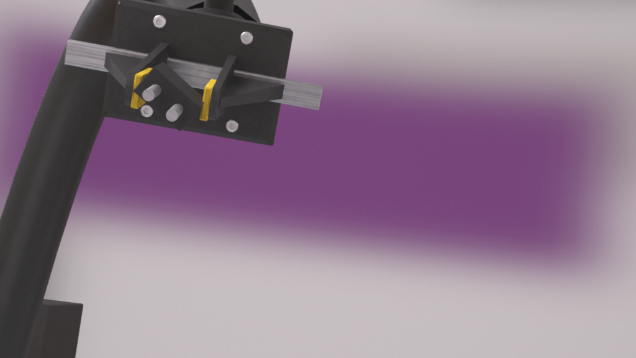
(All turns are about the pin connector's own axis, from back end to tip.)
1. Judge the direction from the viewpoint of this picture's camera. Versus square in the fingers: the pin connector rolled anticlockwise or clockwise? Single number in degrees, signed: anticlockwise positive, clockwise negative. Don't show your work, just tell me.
-32

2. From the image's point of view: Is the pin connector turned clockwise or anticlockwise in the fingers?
Clockwise

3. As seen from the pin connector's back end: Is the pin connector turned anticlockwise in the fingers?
Yes
